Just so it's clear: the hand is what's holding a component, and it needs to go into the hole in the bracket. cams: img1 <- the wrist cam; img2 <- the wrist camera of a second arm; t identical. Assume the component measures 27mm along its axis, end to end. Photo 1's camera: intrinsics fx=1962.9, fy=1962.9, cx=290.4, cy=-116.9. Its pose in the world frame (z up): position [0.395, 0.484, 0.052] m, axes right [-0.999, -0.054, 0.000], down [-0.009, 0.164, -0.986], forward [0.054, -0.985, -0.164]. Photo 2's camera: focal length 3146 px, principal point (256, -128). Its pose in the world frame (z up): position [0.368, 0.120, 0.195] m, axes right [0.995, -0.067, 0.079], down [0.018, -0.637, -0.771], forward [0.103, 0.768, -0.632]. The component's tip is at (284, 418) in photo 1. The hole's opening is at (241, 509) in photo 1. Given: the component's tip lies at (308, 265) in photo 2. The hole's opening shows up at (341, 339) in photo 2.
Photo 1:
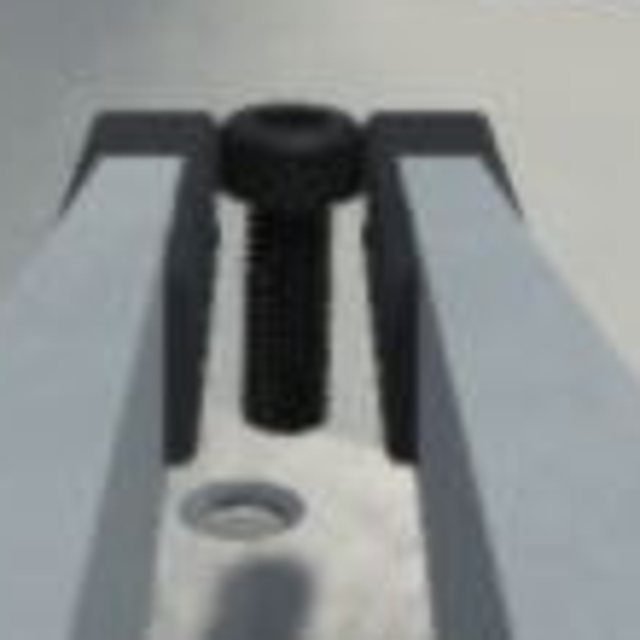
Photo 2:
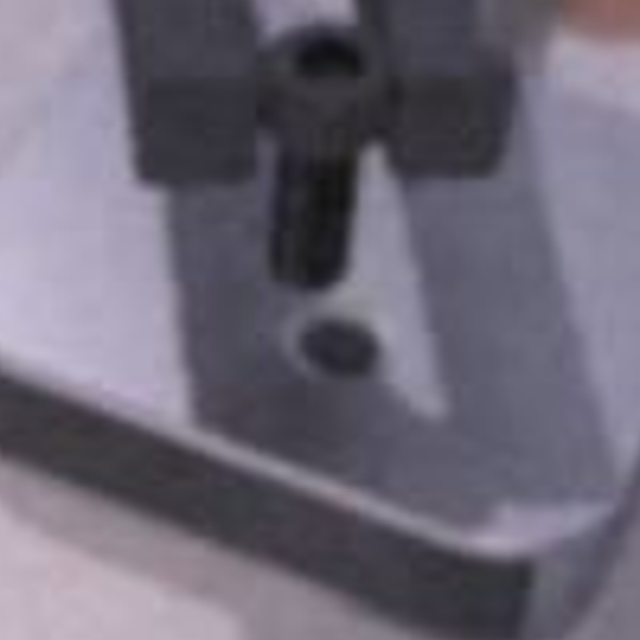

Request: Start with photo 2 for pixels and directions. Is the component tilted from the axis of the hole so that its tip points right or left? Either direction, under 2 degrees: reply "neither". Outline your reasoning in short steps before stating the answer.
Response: Tip at (308, 265)
20 mm back along its center line: (324, 115)
If it were straight, that would be at (328, 113)
The difference has a component of 4.2 px left
At about 11.04 px/mm, that's 4.2 / 11.04 = 0.4 mm
Its rear end leans asin(0.4 / 20) = 1° that way, so its tip points right
Final answer: neither
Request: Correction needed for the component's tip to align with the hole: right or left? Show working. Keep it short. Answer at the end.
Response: Tip at (308, 265), hole at (341, 339)
Gap along the axis ≈ 9.1 mm
Pushed straight in, it lands at (300, 330)
Its miss has a component of 41.8 px left
Scale that way ≈ 10.38 px/mm
Offset = 41.8 / 10.38 = 4.0 mm
Final answer: right
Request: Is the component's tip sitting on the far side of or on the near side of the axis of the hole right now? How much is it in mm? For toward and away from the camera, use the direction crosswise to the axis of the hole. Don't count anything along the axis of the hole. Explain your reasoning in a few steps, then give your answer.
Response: Photo 2: tip at (308, 265), hole at (341, 339)
Photo 1: tip at (284, 418), hole at (241, 509)
Let g be the gap along the axis, d the offset away from photo 2's camera, and s the offset to the right in photo 2
s ≈ -4.0 mm
In photo 2 it looks 6.4 mm out along the axis: 0.68 g + 0.74 d + 0.01 s = 6.4
In photo 1 it looks 7.4 mm out along the axis: 0.89 g - 0.44 d + 0.12 s = 7.4
Solving: g = 9.0 mm, d = 0.4 mm
Final answer: 0.4 mm to the far side
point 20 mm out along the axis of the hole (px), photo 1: (240, 292)
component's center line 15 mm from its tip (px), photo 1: (288, 251)
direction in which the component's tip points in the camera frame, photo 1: [-0.02, 0.99, 0.15]
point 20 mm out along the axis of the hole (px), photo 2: (362, 192)
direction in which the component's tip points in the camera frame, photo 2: [-0.06, 0.76, 0.65]
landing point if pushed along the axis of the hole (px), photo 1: (284, 516)
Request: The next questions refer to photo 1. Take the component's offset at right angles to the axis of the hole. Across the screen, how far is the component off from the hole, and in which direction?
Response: 3.8 mm to the right
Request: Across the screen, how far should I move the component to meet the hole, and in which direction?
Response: 3.8 mm to the left
